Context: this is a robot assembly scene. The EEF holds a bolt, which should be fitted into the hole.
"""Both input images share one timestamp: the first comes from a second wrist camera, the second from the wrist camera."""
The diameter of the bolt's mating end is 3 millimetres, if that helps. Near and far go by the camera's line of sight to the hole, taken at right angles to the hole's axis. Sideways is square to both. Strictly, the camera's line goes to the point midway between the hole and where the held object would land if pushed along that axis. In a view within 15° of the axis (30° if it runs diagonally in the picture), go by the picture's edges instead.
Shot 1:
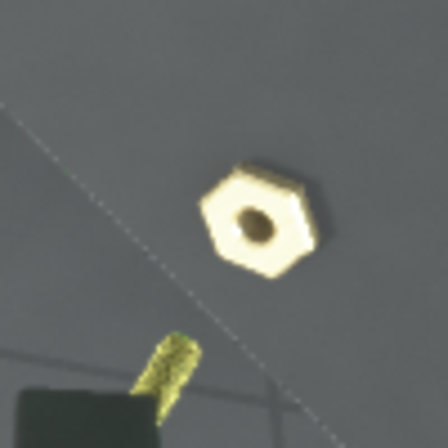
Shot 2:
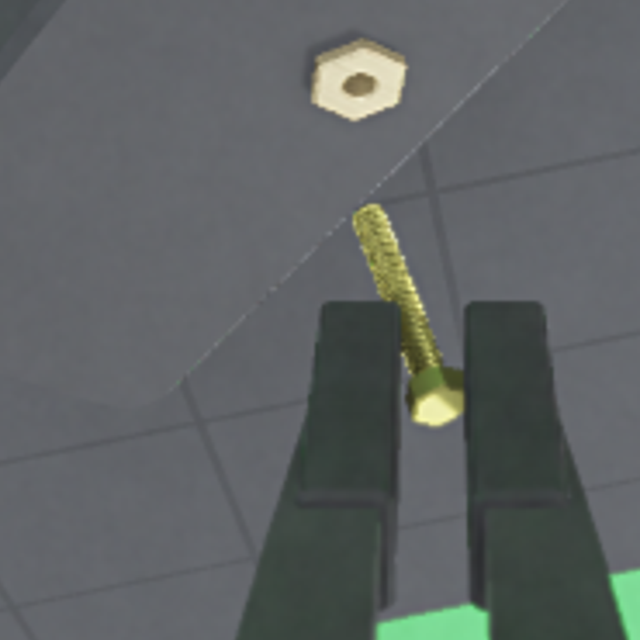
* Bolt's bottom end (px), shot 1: (182, 347)
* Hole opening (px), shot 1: (254, 227)
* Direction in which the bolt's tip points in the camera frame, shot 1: [0.44, -0.68, 0.58]
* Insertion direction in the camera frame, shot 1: [0.45, -0.56, 0.69]
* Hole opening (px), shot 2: (359, 87)
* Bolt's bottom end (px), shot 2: (367, 215)
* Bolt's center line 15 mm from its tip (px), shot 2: (418, 345)
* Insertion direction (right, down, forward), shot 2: [-0.15, -0.70, 0.70]
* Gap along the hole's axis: 18.1 mm
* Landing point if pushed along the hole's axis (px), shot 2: (344, 73)
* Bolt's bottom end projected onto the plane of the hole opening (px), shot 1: (279, 219)

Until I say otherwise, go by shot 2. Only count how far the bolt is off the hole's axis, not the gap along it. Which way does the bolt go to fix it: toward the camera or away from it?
Away from the camera, 2.2 mm.

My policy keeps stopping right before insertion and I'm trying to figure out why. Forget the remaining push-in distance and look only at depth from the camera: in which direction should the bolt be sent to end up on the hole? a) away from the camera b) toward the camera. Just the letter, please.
a

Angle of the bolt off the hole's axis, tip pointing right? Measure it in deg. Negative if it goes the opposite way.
-9

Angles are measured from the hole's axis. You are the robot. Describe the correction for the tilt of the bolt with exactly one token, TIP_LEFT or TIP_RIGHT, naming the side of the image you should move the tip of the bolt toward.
TIP_RIGHT

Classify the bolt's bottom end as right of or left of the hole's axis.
Left

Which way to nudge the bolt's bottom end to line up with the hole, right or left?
Right
